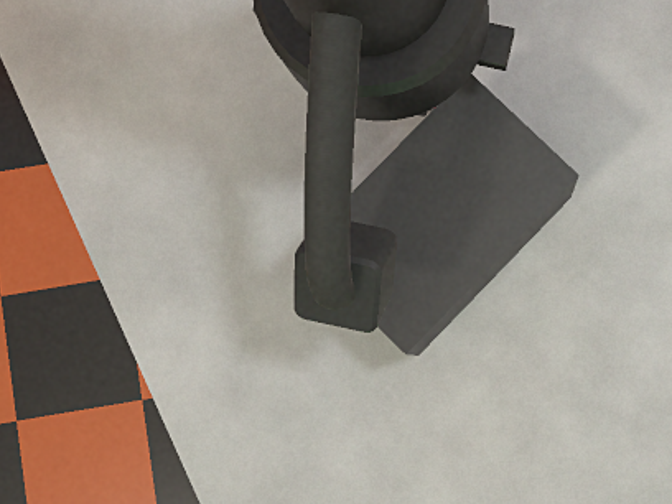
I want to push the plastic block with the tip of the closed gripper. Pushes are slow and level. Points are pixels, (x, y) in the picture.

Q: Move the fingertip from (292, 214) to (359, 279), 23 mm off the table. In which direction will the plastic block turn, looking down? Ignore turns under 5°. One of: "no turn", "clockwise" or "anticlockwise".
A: anticlockwise
